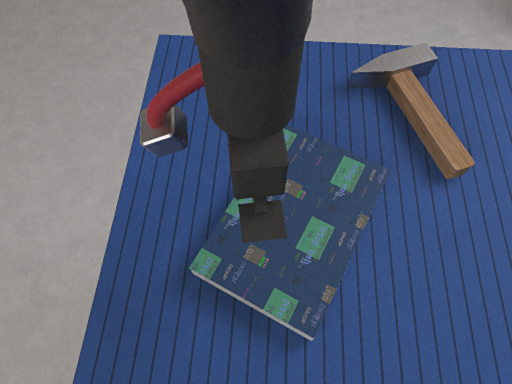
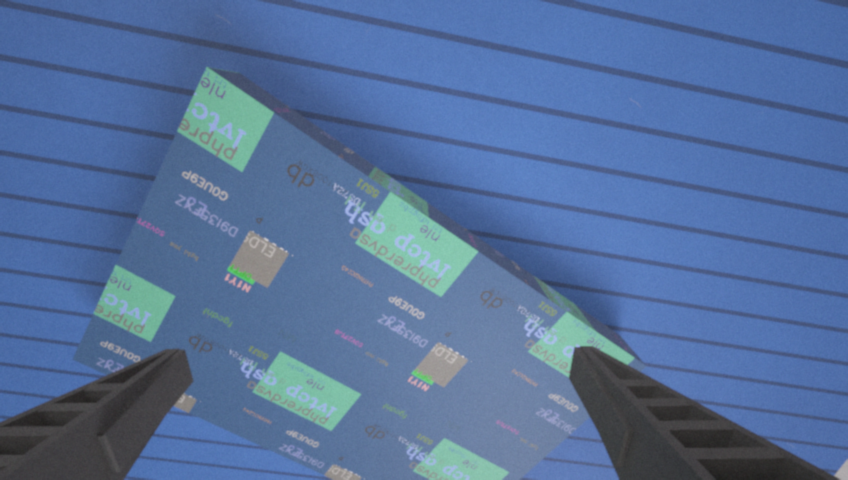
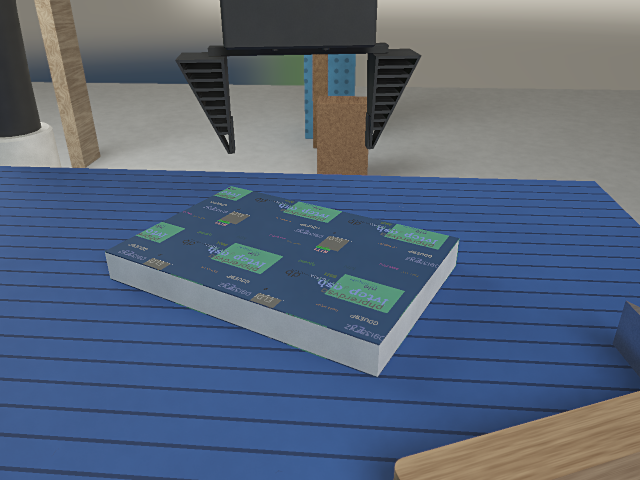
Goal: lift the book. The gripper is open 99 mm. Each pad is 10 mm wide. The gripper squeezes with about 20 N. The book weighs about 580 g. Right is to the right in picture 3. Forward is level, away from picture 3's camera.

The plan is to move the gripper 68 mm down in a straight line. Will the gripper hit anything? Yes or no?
Yes
